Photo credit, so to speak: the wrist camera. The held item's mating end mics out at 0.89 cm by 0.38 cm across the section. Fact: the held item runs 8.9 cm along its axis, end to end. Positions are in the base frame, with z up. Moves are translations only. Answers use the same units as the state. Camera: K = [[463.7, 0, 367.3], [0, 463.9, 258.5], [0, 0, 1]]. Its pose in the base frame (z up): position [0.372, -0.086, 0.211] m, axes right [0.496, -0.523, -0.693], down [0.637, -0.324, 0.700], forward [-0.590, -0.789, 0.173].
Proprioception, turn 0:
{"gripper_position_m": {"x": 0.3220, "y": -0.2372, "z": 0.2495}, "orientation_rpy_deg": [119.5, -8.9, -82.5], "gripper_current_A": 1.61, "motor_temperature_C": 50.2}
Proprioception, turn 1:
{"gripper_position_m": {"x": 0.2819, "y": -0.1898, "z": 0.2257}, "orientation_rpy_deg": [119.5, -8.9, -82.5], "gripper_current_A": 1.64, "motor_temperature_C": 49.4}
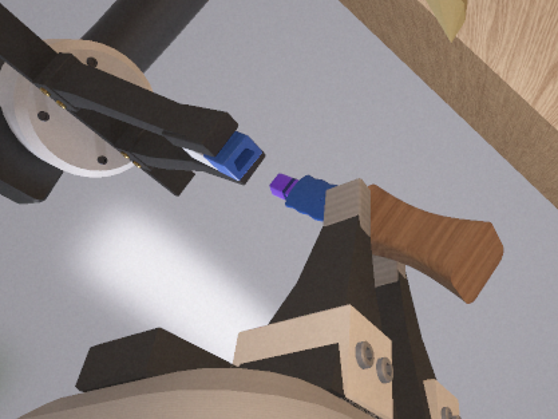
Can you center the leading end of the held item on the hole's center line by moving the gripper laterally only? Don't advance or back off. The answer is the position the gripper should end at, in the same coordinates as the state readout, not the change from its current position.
{"x": 0.2815, "y": -0.1796, "z": 0.2244}
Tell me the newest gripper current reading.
1.64 A
